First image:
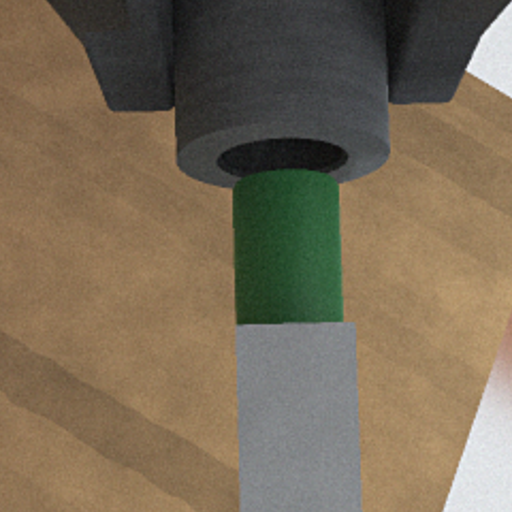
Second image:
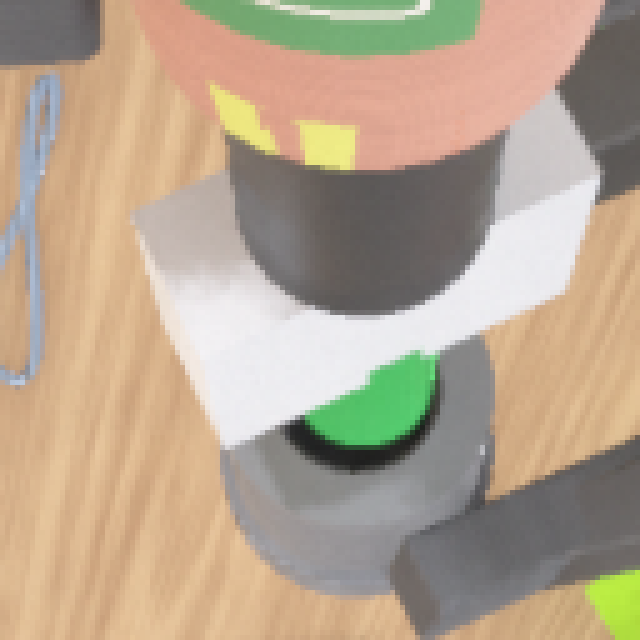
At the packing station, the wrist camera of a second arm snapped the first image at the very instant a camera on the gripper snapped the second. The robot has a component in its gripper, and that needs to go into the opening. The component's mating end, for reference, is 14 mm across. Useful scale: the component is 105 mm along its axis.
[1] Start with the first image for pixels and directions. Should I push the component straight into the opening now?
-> Yes. It's lined up and straight, so guide it straight in.
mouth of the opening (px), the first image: (282, 161)
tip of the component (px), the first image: (285, 185)
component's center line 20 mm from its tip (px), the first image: (289, 337)
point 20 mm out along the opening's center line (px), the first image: (286, 311)
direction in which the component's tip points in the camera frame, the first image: [-0.03, -1.00, 0.06]
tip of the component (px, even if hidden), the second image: (362, 380)
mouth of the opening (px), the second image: (356, 390)
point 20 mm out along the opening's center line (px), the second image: (355, 321)
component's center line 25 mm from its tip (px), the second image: (363, 286)
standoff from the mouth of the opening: 3.4 mm
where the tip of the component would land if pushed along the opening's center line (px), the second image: (362, 390)
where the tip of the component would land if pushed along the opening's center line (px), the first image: (284, 159)
